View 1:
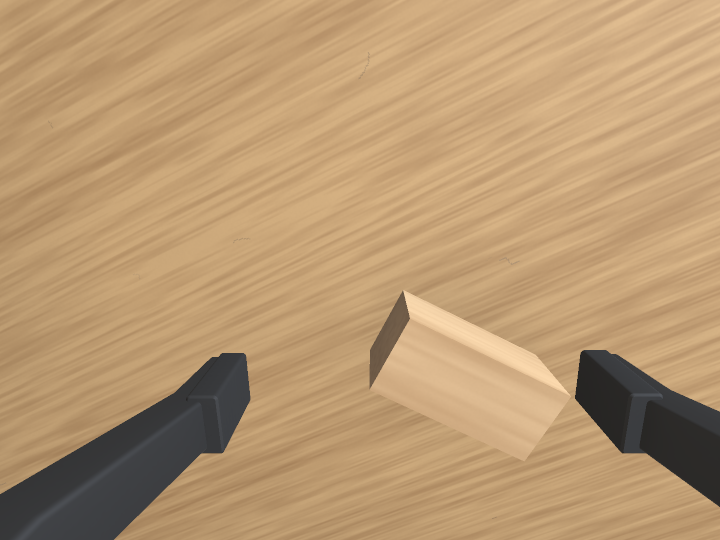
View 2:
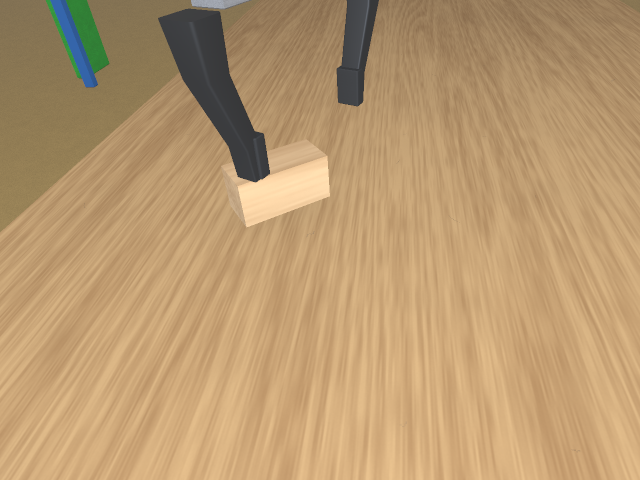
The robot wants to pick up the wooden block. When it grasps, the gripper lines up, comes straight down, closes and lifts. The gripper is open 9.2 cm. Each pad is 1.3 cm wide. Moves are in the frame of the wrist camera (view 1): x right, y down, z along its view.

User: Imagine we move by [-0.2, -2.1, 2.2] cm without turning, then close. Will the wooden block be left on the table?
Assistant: Yes

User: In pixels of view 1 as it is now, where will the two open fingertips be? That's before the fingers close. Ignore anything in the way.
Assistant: [260, 299] and [535, 296]
